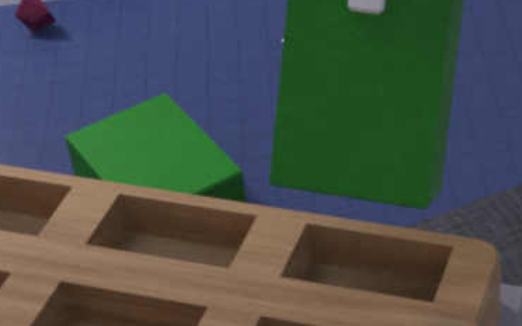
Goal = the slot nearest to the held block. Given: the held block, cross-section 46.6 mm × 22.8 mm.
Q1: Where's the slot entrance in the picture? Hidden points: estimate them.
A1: (367, 261)
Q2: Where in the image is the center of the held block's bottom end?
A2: (356, 189)
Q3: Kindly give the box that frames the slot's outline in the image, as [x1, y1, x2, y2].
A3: [279, 223, 453, 302]
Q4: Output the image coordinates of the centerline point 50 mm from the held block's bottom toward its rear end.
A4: (375, 21)
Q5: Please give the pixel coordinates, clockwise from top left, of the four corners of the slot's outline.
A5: (306, 223), (453, 246), (433, 302), (279, 276)
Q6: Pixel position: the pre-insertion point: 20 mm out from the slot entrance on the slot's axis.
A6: (363, 212)
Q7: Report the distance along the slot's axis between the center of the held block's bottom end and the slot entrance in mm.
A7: 28.6 mm
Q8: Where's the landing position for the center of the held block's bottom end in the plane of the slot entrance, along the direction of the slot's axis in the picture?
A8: (362, 260)
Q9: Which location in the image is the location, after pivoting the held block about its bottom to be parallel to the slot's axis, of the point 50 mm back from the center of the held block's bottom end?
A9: (343, 51)
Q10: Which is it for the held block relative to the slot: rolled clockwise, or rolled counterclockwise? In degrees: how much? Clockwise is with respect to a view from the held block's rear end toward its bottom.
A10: counterclockwise, 4°
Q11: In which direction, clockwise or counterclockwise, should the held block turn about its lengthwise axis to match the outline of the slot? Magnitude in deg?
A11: clockwise, 4°
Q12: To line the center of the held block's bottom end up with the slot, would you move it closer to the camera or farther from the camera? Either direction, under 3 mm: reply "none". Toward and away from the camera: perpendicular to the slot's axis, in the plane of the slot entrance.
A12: none
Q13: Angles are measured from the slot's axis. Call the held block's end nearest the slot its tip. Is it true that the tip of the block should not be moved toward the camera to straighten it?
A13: Yes
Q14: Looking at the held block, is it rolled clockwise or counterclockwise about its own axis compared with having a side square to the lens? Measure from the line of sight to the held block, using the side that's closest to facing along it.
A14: clockwise
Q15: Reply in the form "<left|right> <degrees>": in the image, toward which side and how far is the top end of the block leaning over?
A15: right 11
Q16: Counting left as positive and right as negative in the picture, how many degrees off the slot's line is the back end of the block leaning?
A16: -11°
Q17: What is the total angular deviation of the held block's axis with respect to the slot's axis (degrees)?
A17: 29°
